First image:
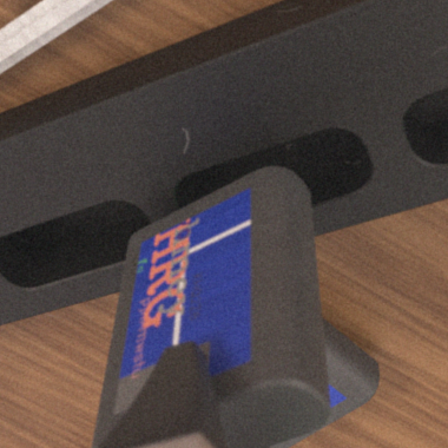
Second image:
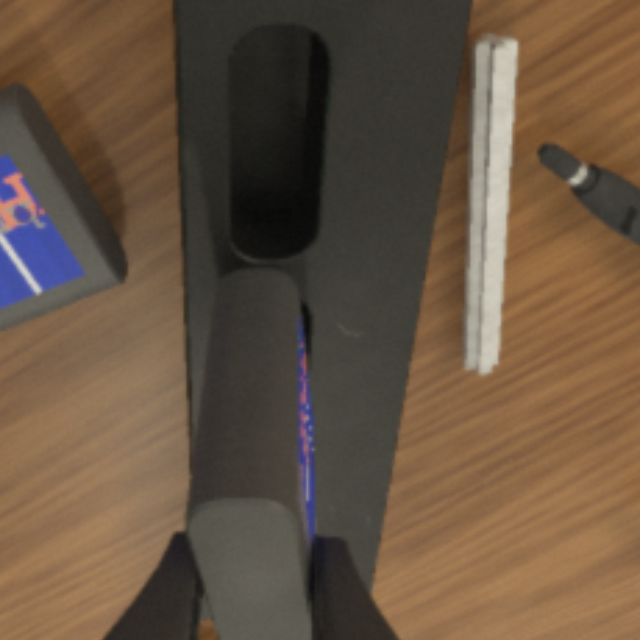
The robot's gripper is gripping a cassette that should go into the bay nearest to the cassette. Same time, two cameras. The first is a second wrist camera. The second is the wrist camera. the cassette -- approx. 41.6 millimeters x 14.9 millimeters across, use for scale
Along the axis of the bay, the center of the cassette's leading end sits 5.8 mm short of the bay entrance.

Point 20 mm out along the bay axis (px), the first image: (260, 243)
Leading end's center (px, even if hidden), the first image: (217, 221)
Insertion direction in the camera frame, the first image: [0.13, -0.51, 0.85]
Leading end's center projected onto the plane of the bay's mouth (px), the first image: (221, 205)
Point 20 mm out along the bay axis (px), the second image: (282, 455)
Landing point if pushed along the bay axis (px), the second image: (263, 335)
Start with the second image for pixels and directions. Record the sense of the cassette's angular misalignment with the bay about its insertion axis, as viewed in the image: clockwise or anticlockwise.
anticlockwise
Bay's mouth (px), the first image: (270, 184)
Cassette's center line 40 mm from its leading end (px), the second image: (258, 536)
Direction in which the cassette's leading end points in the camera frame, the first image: [0.02, -0.62, 0.79]
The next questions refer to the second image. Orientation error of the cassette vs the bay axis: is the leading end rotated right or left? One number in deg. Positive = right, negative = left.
9
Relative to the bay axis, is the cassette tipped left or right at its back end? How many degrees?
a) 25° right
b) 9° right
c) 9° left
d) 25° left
c
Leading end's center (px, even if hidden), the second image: (266, 354)
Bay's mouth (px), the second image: (268, 382)
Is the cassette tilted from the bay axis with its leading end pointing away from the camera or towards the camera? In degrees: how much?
Towards, 1°
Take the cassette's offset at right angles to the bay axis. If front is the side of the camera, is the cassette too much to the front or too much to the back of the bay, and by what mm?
Too much to the front, 12.3 mm.
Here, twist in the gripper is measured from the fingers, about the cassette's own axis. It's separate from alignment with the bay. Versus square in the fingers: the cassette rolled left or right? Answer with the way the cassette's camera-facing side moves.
Left
